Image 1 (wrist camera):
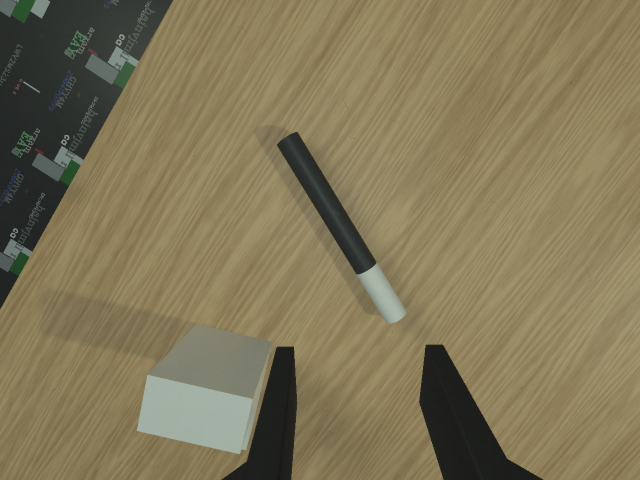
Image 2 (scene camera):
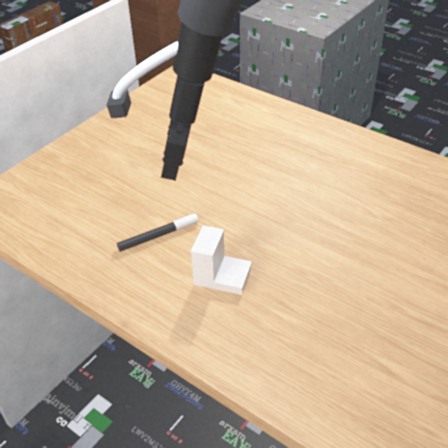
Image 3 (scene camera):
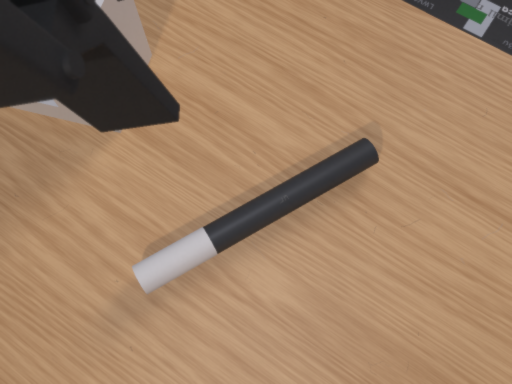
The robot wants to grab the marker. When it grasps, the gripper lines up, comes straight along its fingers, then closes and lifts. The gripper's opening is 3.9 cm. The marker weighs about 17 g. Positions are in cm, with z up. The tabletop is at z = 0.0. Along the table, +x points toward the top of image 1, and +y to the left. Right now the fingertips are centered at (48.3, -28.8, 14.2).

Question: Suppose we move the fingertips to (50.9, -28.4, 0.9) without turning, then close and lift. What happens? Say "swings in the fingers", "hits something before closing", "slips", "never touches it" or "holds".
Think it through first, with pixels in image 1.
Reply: Open fingertips: (305, 239) and (363, 238)
Their height above the table: 0.9 cm
Way in: a finger hits the marker at (365, 259).
Answer: hits something before closing
